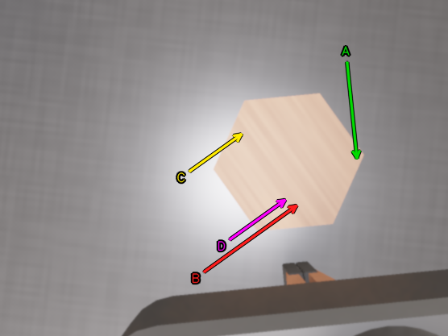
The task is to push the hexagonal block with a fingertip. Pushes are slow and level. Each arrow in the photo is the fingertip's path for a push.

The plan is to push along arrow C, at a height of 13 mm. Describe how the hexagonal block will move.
It slides, and turns clockwise by about 20° (seen from above).
